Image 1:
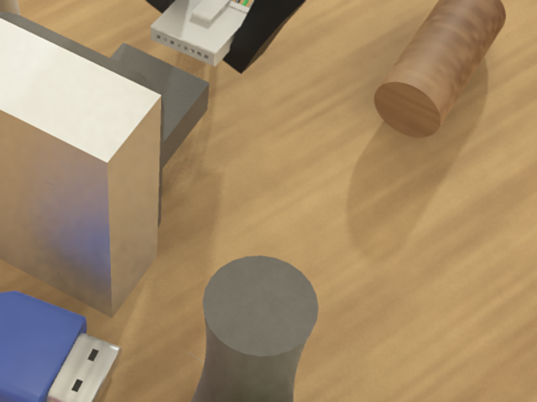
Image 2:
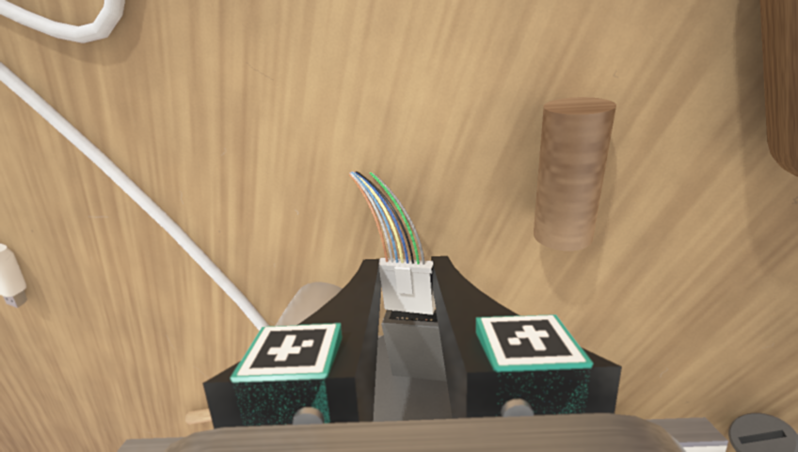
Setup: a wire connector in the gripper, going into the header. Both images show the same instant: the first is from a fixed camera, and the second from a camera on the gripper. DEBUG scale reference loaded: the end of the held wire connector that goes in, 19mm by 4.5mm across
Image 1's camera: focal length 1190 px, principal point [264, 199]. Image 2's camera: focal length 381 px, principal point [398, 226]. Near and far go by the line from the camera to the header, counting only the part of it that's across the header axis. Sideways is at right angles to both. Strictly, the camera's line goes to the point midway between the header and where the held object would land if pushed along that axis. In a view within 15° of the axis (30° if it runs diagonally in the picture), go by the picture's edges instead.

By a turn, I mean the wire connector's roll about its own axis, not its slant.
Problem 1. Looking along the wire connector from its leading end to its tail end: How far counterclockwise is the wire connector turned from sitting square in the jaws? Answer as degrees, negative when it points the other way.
+18

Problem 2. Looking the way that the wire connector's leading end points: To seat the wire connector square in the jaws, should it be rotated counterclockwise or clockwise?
Counterclockwise

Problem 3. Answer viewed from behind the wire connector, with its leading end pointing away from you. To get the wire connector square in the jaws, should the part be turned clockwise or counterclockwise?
Counterclockwise
